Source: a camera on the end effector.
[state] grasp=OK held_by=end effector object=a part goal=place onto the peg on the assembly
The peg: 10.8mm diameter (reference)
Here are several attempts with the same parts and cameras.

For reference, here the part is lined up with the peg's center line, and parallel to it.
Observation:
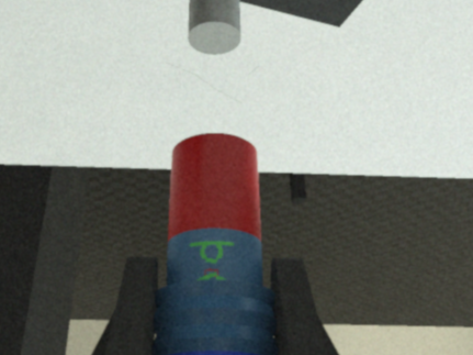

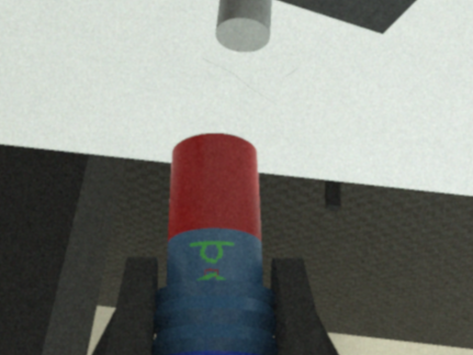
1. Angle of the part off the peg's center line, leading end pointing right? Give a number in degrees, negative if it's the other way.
-5
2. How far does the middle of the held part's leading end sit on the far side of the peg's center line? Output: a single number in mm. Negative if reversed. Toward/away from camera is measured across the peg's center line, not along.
3
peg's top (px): (242, 35)
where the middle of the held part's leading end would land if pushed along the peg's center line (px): (226, 44)

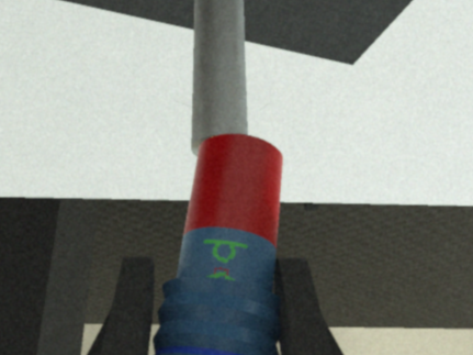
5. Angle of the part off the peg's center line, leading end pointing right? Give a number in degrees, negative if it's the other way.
8
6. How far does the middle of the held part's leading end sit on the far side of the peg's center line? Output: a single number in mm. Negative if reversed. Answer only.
-4
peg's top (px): (219, 149)
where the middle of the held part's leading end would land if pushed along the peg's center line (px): (240, 138)

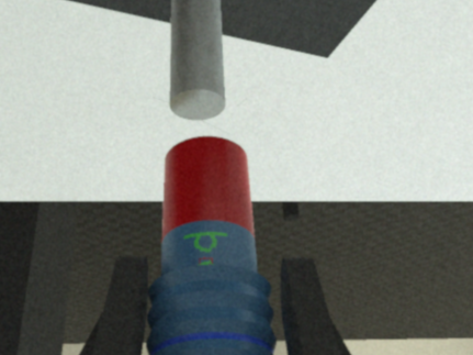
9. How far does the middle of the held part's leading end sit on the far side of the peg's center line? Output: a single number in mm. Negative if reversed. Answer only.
1
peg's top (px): (197, 105)
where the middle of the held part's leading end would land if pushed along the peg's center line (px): (204, 108)
